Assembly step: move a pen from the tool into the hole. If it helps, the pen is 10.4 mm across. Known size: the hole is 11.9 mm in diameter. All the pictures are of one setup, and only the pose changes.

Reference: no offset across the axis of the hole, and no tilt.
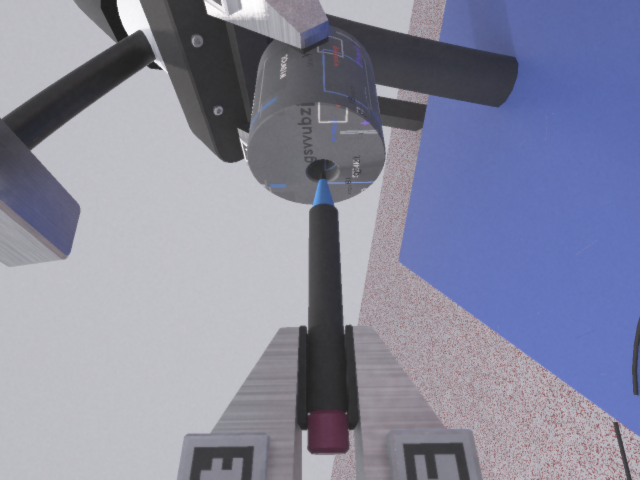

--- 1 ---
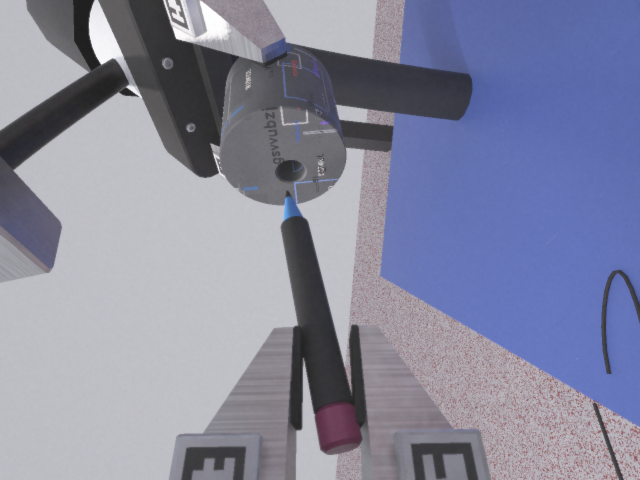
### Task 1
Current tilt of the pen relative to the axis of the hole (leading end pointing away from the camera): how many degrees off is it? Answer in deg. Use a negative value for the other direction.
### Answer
+4
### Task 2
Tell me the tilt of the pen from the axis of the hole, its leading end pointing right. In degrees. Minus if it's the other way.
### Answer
-6
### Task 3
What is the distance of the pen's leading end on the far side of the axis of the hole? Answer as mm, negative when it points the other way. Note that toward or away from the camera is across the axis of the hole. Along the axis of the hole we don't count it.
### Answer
0

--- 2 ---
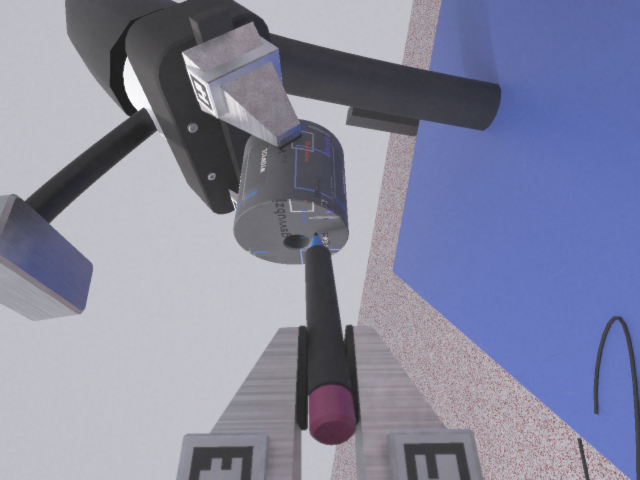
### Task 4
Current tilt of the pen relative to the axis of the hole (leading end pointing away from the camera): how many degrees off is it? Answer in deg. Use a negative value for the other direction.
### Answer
+28
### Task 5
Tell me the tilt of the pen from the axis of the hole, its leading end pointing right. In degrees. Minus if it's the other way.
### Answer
-1
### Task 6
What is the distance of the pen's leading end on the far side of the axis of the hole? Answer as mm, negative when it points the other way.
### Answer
-8

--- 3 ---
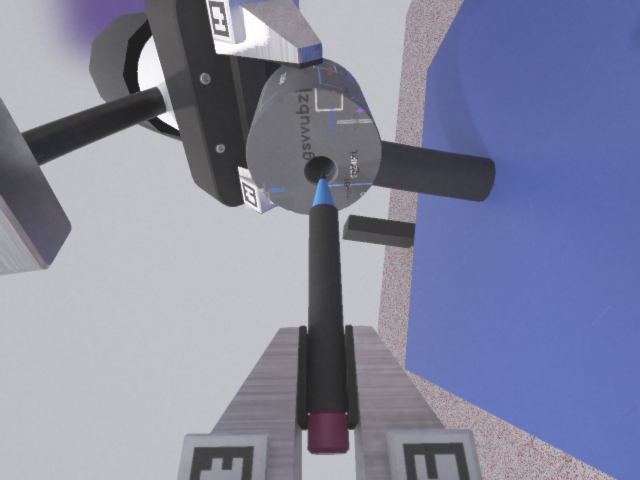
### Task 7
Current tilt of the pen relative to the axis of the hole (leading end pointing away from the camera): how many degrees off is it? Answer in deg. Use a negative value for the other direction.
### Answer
-19
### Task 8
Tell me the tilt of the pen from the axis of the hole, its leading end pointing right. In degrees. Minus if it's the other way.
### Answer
+3
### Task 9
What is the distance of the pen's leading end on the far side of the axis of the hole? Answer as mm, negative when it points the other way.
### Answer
0

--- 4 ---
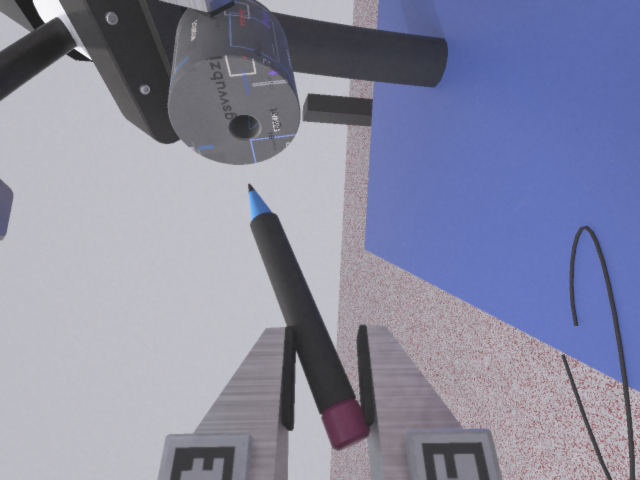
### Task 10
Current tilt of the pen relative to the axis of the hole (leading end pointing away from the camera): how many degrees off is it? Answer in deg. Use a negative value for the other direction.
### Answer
+3
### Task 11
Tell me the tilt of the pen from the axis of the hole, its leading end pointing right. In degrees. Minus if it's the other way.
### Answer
-13
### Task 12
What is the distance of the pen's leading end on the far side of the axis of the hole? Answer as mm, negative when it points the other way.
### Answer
+4
